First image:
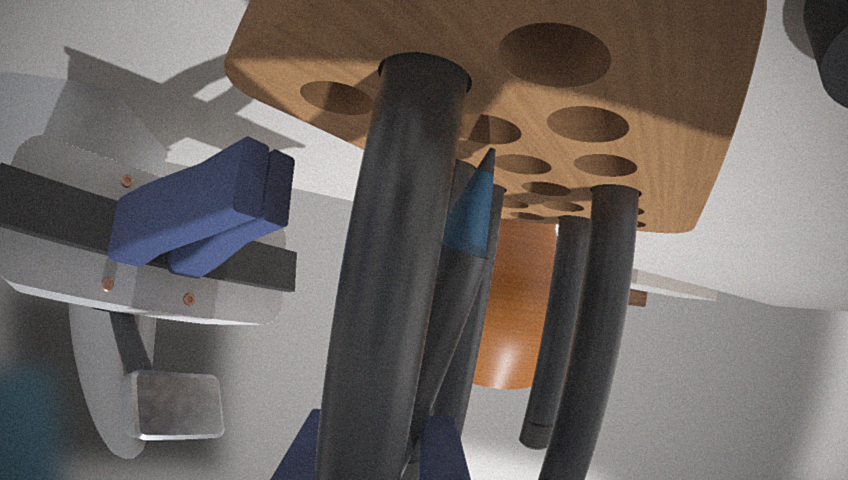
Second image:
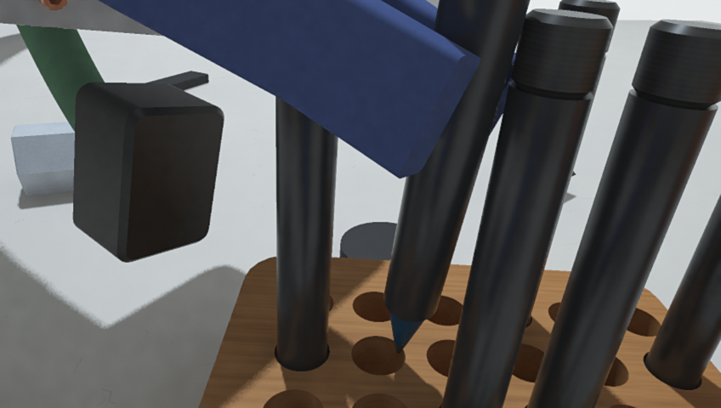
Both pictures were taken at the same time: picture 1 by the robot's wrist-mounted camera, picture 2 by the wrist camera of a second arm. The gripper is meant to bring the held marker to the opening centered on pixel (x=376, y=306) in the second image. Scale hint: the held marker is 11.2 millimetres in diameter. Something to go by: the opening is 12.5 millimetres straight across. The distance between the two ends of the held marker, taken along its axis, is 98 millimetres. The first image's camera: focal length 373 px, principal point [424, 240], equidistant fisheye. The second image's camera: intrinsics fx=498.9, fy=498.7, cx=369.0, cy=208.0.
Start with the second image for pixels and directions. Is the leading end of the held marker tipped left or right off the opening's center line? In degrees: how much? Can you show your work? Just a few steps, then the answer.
Leading end at [398, 351]
50 mm back along its center line: [441, 175]
If it were straight, that would be at [427, 143]
The difference has a component of 14.6 px right
At about 5.86 px/mm, that's 14.6 / 5.86 = 2.5 mm
Its tail end leans asin(2.5 / 50) = 3° that way, so its leading end points left
Answer: Left, 3 degrees
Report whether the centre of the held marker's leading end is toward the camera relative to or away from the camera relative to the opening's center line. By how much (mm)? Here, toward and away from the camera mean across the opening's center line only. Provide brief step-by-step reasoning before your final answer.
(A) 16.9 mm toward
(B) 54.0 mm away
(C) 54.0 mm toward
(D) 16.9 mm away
The second image: leading end at [398, 351], opening at [376, 306]
The first image: leading end at [492, 148], opening at [588, 126]
Let g be the gap along the axis, d the offset away from the second image's camera, and s the offset to the right in the second image
s ≈ 6.5 mm
In the second image it looks -9.5 mm out along the axis: 0.78 g + 0.62 d - 0.02 s = -9.5
In the first image it looks -16.3 mm across the axis (right is positive): 1.0 d + 0.09 s = -16.3
Solving: g = 1.4 mm, d = -16.9 mm
Answer: A
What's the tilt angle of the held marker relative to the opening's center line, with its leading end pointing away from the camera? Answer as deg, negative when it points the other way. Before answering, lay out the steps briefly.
If it were straight, the held marker would be seen about 47° from end-on
It's seen about 35° from end-on
Its tail end leans 47 - 35 = 12° toward the camera, so its leading end points away from the camera
Answer: 12
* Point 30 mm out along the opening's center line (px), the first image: [564, 335]
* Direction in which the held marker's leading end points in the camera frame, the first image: [0.33, -0.94, -0.07]
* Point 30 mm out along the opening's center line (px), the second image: [387, 203]
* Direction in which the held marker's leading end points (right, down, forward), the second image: [-0.10, 0.76, 0.64]
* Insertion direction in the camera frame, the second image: [-0.08, 0.88, 0.46]
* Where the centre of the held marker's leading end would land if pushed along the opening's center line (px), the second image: [397, 356]
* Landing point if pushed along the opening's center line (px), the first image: [493, 140]
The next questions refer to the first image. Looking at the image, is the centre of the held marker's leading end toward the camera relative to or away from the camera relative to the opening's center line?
Away
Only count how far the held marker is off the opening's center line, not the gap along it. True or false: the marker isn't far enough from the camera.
False
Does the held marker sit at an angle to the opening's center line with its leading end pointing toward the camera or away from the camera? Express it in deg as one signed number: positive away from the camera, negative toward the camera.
-6
